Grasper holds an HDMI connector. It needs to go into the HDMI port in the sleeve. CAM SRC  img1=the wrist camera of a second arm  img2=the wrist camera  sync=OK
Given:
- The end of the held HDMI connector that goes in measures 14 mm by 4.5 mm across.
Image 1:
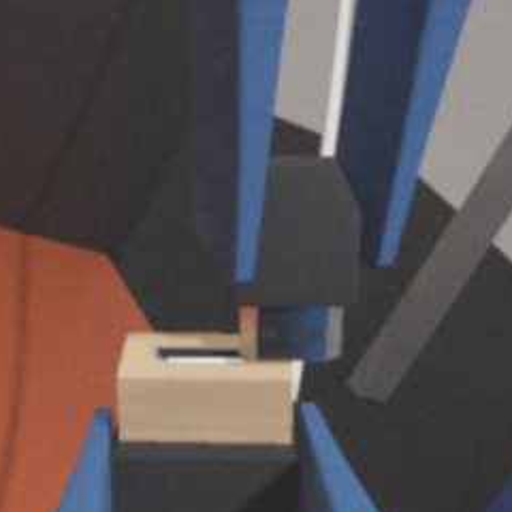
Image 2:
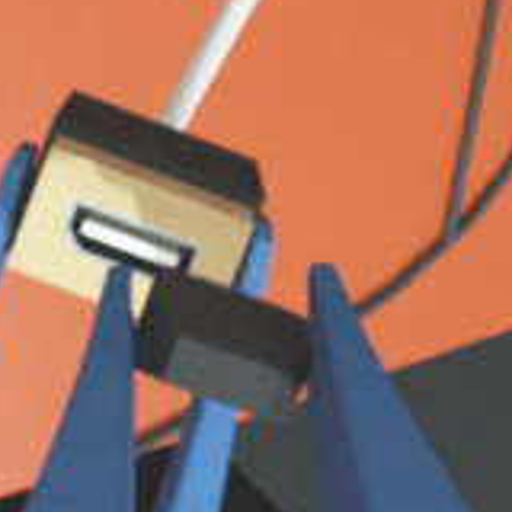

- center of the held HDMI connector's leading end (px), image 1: (290, 355)
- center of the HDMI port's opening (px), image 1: (207, 355)
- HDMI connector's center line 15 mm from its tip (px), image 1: (293, 255)
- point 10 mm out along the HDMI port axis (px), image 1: (207, 290)
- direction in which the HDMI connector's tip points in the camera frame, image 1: [0.03, 0.92, 0.40]
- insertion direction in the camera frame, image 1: [0.03, 0.92, 0.38]
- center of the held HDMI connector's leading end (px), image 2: (220, 302)
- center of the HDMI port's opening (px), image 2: (129, 246)
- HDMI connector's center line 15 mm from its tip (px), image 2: (221, 339)
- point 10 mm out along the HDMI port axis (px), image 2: (126, 265)
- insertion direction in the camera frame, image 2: [0.04, -0.13, 0.99]
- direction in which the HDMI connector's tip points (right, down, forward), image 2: [0.05, -0.15, 0.99]
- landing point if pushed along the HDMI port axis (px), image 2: (220, 300)
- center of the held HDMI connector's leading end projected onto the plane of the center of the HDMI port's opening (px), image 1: (289, 362)

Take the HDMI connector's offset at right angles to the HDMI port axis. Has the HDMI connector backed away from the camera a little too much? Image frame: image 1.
No

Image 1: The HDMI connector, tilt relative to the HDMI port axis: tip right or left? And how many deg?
0.0°

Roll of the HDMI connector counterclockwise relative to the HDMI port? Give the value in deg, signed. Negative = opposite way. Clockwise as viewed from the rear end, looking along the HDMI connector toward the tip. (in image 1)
1.1

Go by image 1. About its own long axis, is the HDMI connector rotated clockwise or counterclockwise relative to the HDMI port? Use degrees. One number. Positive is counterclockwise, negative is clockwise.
1.1

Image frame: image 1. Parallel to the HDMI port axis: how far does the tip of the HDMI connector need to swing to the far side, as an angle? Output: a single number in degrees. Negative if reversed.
-1.1
